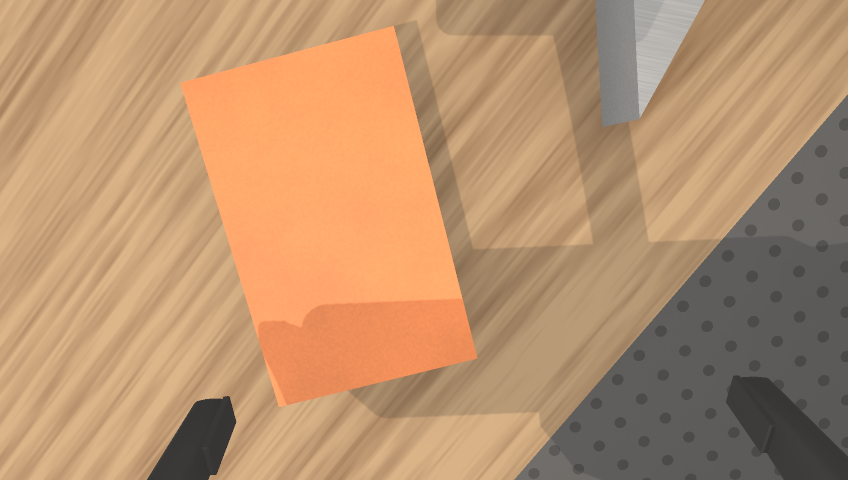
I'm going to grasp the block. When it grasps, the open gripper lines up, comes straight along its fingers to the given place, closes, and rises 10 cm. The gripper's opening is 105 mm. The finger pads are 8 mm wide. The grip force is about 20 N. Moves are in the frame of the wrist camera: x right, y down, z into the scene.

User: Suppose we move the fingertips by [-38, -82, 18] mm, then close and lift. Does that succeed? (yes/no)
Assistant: no
